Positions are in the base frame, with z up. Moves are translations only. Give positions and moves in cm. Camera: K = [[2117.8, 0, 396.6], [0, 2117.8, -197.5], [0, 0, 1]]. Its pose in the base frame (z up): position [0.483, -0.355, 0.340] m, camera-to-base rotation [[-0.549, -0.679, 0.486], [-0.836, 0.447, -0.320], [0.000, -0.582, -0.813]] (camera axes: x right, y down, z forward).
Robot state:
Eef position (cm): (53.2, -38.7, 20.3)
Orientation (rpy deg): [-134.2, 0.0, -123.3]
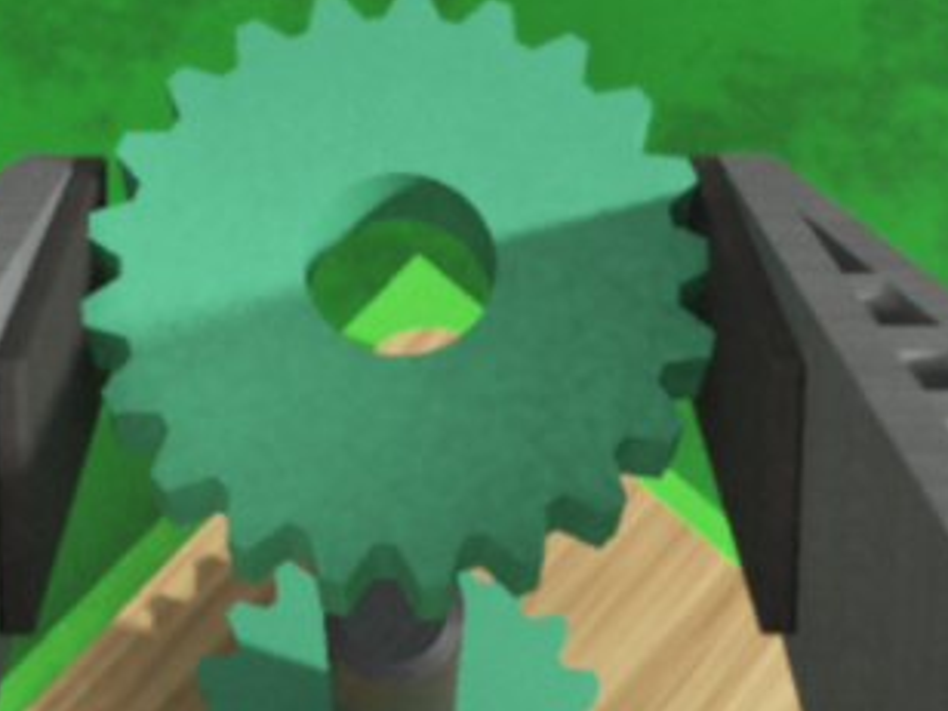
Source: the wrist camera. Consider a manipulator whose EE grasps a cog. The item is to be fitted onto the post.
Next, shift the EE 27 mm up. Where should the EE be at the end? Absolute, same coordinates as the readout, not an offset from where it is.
(53.2, -38.7, 23.0)

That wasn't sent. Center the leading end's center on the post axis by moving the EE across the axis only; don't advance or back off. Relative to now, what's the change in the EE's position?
(-1.0, 0.7, 0.0)

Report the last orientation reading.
[-134.2, 0.0, -123.3]
